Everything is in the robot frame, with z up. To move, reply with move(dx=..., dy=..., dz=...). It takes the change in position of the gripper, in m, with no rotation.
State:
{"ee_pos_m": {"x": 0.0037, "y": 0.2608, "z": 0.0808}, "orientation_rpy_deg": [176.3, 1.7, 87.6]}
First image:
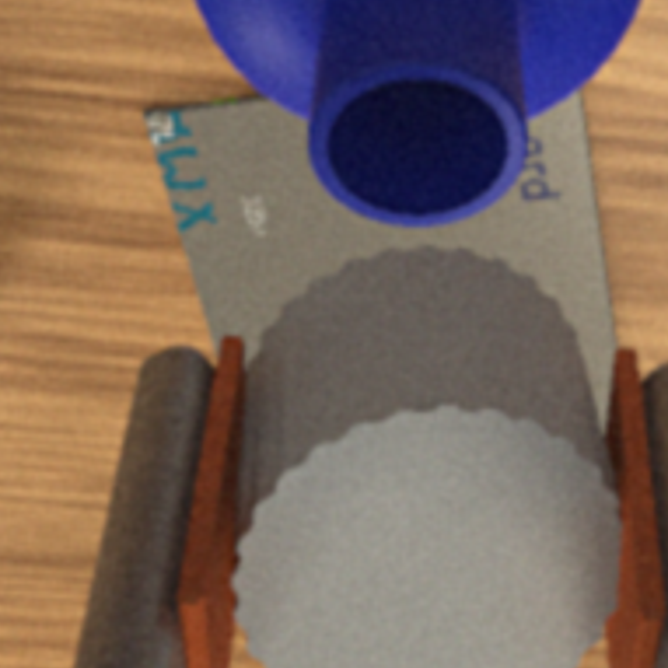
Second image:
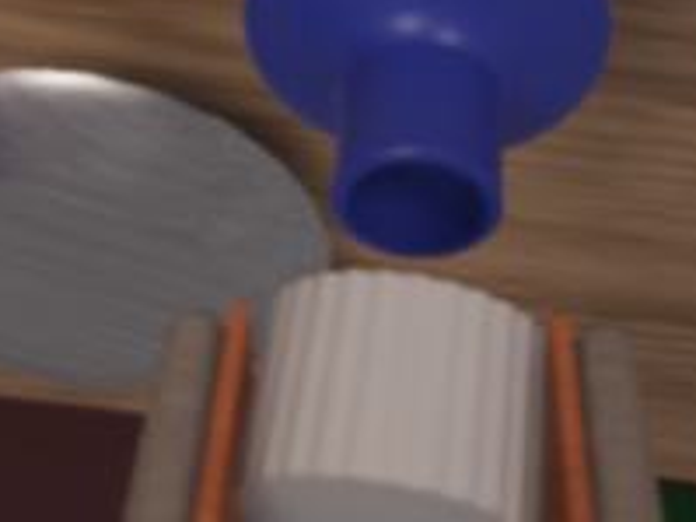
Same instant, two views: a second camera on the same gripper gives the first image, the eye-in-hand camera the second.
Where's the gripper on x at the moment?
0.0037
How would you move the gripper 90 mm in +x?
move(dx=0.0900, dy=0.0000, dz=0.0000)
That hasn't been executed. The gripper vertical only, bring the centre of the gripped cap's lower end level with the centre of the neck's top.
move(dx=0.0000, dy=0.0000, dz=-0.0168)
